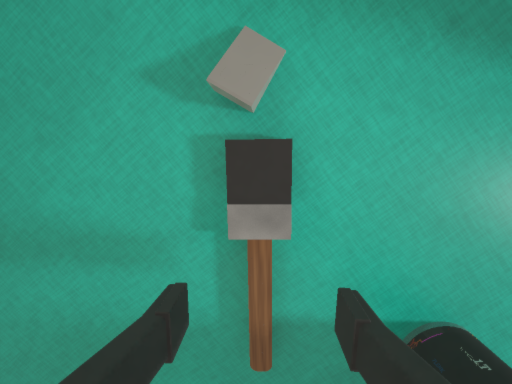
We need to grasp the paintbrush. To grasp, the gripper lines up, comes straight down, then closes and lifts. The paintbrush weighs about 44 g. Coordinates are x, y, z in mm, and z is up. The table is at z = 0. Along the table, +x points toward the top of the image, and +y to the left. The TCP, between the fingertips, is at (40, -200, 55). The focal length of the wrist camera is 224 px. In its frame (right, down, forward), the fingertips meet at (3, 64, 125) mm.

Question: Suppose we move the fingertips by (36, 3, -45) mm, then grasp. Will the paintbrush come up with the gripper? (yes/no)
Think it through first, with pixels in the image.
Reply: Open fingertips: (202, 220) and (315, 222)
Their height above the table: 10 mm
Way in: clear.
The fingers overlap it by 3 mm from their tips.
Width at the pads: 45 mm
Once gripped, the pads press on it head-on.
Weight: about 44 g
Center of mass: (259, 239), 14 mm horizontally from the middle of where it's gripped
The pads can hold that.
Answer: yes

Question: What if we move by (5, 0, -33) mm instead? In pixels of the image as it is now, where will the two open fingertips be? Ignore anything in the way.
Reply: (203, 266) and (321, 269)

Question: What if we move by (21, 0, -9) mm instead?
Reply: (191, 261) and (332, 266)
